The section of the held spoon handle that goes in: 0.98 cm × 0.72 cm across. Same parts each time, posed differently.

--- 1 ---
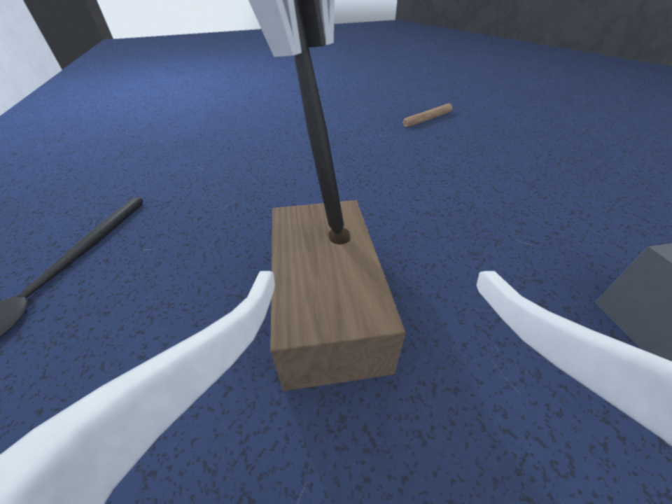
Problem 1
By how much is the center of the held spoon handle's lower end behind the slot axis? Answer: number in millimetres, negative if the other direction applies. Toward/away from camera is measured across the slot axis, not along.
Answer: 0.6
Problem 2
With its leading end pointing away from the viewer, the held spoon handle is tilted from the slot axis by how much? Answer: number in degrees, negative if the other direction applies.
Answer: -3
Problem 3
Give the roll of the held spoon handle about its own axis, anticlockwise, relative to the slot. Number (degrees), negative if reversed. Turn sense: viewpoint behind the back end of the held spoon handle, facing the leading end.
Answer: 20
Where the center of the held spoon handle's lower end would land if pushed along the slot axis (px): [337, 234]
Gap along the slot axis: 3.0 mm

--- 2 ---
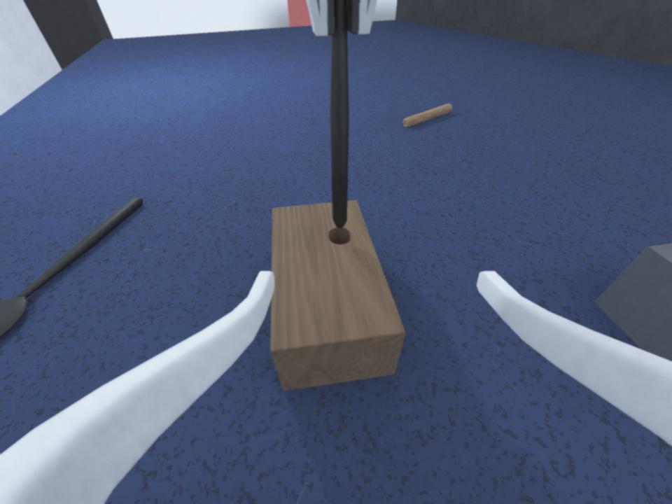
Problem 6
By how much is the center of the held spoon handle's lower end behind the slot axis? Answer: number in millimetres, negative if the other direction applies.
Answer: 0.0
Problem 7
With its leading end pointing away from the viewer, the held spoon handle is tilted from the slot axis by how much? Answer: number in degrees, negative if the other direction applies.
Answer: 0
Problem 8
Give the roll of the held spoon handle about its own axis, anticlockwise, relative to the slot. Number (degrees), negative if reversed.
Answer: 0
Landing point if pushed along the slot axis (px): [339, 235]
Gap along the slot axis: 7.4 mm

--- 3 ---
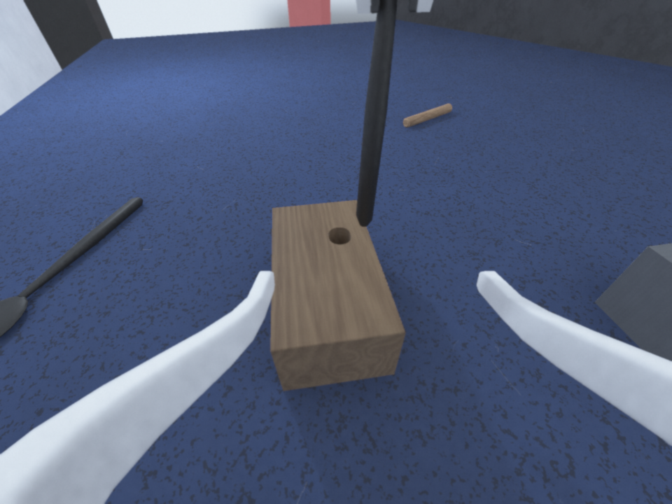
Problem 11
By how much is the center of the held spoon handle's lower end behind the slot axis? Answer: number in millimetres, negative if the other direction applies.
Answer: -5.6
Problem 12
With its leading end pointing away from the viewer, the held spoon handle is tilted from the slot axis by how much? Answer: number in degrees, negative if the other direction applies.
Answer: 1
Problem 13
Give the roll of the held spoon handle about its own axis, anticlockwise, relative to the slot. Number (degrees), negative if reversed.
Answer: 4
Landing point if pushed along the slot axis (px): [362, 243]
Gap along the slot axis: 13.1 mm

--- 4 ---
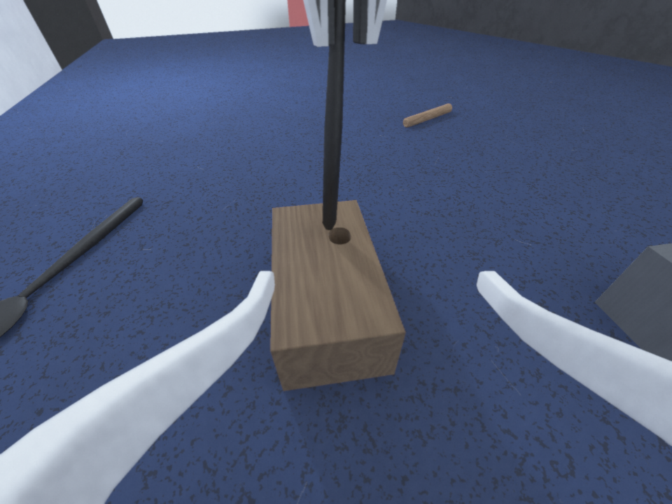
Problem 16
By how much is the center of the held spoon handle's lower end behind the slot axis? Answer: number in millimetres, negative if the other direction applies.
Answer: 2.4
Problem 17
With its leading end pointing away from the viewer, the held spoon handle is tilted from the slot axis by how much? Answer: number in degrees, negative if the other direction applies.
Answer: 1
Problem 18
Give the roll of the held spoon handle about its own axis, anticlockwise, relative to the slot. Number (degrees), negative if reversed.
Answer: -17
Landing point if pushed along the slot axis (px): [329, 232]
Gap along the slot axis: 4.2 mm
